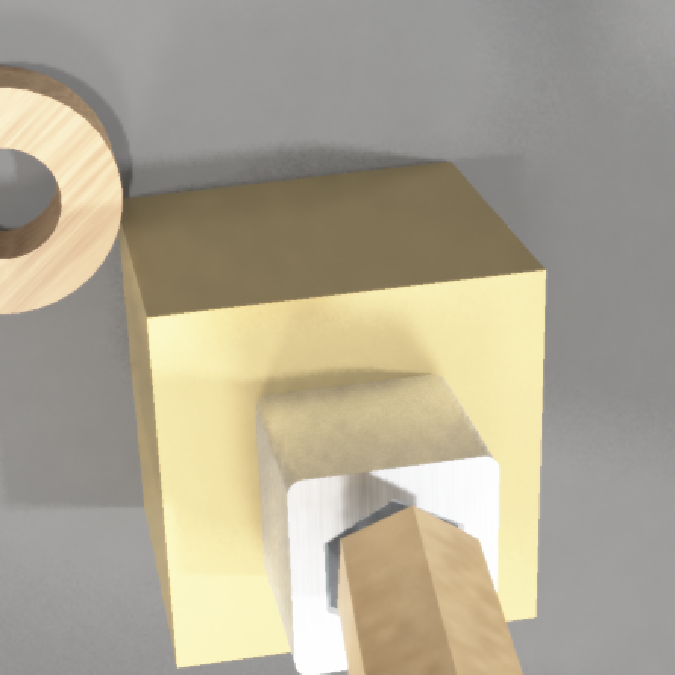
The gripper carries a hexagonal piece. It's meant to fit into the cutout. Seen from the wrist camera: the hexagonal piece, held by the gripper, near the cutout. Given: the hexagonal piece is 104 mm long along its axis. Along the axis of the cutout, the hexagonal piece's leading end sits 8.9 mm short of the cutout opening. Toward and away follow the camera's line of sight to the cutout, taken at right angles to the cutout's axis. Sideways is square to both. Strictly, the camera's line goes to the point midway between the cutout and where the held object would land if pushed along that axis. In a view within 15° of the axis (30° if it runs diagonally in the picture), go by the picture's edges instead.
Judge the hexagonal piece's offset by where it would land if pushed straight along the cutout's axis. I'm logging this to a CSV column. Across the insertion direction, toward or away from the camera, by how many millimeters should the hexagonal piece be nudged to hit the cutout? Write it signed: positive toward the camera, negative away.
-5

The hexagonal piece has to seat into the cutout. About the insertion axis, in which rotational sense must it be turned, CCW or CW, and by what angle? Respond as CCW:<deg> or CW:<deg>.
CCW:4

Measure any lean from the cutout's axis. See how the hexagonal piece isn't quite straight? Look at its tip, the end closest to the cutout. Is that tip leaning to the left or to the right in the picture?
Right

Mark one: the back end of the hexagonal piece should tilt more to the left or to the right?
right
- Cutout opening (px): [395, 568]
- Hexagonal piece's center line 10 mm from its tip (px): [419, 620]
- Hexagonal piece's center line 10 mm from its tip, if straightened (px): [429, 619]
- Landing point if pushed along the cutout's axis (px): [390, 534]
